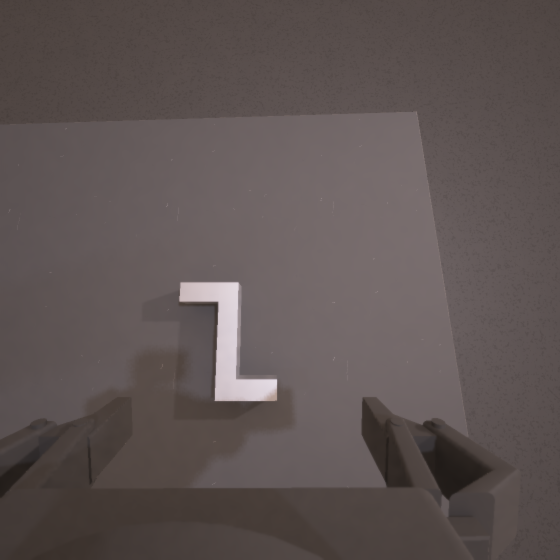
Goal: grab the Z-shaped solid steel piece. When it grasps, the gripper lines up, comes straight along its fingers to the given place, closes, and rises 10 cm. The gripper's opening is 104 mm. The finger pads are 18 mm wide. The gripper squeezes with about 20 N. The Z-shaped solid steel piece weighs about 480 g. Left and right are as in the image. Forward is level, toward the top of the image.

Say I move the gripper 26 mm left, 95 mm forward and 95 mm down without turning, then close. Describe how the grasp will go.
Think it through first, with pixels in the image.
Open fingertips: (170, 263) and (292, 264)
Their height above the table: 29 mm
Way in: clear.
Between the pads: nothing. They close 16 mm to the side of it.
Answer: The fingers miss it, and close on air.

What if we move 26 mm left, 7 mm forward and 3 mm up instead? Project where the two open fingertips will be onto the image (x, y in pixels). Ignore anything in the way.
(70, 402) and (304, 401)

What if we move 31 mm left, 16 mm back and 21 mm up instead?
(14, 481) and (298, 480)
